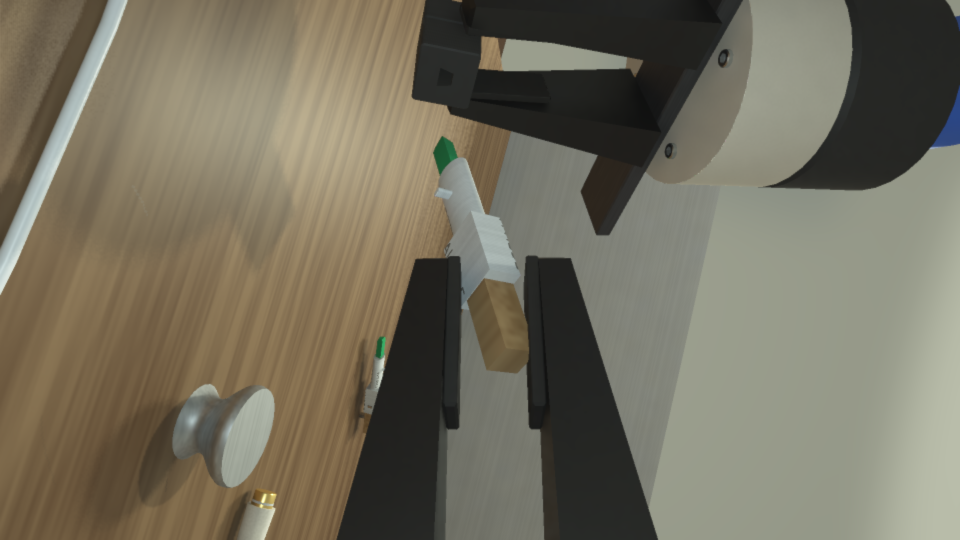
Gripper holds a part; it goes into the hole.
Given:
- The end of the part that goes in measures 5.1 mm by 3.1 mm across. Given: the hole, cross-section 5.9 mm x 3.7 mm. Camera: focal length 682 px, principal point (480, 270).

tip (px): (442, 142)
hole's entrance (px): (445, 78)
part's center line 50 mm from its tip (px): (495, 310)
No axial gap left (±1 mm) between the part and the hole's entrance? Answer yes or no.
no
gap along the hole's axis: 29 mm
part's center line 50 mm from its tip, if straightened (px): (431, 320)
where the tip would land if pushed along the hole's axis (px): (447, 67)
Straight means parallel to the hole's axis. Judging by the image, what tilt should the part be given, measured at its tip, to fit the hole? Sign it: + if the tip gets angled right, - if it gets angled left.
14°
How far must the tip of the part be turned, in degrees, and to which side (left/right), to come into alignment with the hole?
14 degrees, right
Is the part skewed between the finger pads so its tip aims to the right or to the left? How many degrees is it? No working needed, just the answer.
left, 14°
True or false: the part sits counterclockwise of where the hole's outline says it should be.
False.
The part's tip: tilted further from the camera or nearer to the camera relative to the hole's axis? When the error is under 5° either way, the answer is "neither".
neither
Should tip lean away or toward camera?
toward
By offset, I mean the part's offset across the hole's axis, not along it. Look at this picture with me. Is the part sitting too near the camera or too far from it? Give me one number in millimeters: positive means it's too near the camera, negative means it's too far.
+3 mm
